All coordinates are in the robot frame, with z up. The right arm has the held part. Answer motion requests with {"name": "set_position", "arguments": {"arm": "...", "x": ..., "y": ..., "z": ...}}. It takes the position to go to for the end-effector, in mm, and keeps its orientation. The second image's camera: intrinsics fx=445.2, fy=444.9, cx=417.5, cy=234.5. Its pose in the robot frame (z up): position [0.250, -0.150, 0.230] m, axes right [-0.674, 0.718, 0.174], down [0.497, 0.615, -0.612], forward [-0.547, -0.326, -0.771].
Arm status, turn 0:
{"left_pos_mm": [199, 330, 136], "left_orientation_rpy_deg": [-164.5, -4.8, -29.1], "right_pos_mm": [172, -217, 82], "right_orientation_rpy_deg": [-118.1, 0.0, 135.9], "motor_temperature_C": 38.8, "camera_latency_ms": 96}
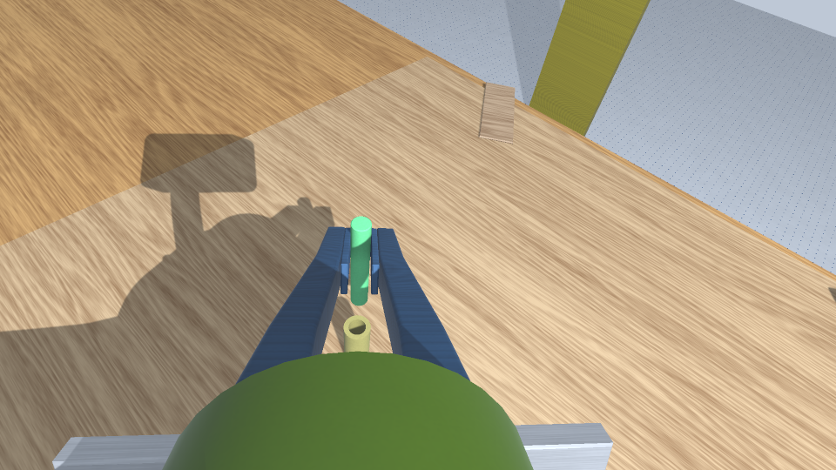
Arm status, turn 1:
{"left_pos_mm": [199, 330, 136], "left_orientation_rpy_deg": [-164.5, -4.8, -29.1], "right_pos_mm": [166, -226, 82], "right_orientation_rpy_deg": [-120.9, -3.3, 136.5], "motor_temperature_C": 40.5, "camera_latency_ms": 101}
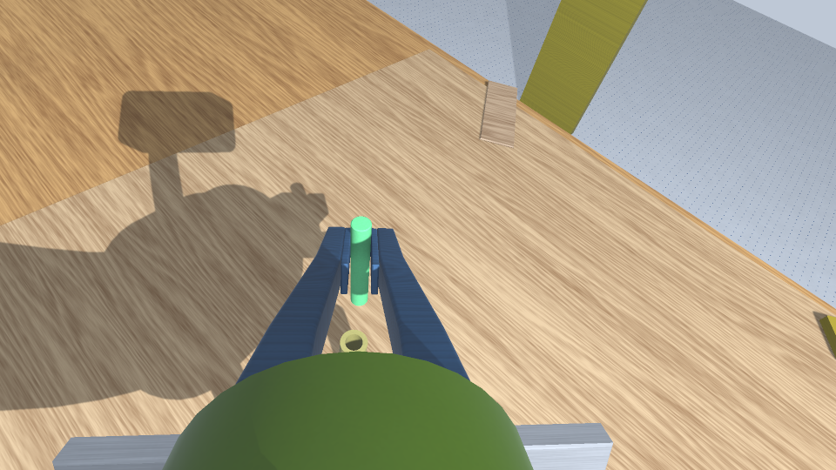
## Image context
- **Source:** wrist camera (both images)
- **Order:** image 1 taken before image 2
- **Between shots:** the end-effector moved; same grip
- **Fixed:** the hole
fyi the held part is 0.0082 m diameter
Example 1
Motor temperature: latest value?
40.5 C
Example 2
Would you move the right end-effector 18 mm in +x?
{"name": "set_position", "arguments": {"arm": "right", "x": 184, "y": -226, "z": 82}}
